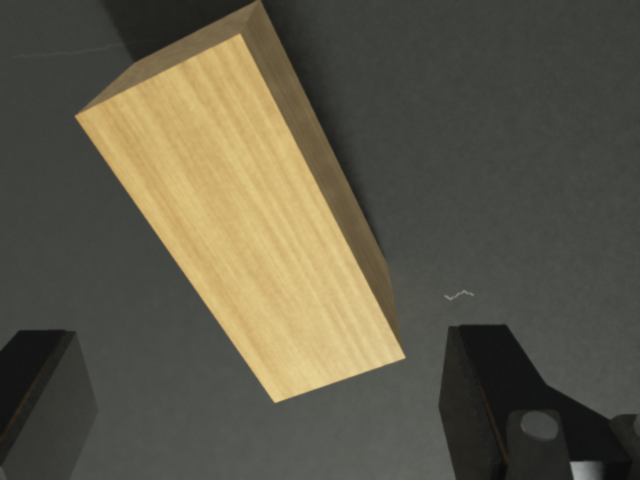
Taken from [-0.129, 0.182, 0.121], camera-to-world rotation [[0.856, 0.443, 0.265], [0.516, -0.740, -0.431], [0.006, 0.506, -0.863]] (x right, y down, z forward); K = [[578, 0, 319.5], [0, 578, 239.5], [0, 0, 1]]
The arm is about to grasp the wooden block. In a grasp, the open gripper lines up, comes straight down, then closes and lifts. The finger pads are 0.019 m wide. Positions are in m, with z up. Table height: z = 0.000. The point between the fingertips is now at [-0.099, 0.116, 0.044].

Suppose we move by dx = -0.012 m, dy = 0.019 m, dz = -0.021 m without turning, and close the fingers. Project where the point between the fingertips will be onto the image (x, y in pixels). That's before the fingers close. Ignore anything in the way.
[268, 201]

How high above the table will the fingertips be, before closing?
0.022 m

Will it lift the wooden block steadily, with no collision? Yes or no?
Yes

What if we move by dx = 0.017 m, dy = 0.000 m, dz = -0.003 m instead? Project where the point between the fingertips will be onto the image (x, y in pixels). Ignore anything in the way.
[346, 394]
